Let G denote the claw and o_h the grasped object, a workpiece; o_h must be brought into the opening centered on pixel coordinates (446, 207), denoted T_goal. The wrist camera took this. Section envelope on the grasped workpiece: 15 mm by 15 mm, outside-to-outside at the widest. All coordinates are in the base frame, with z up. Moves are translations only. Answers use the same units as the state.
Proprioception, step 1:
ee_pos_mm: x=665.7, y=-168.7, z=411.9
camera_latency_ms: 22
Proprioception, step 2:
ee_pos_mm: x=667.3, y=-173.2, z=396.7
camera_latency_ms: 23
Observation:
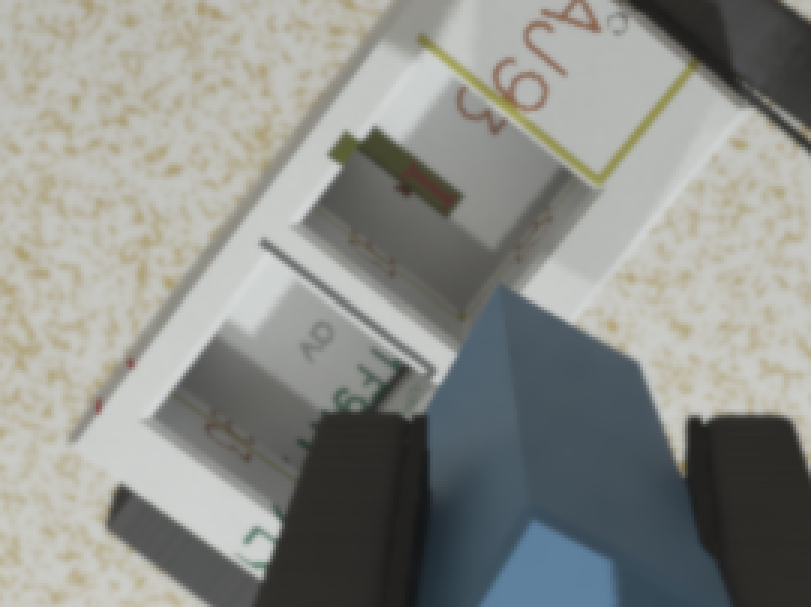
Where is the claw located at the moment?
x=667.3, y=-173.2, z=396.7
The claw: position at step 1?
x=665.7, y=-168.7, z=411.9
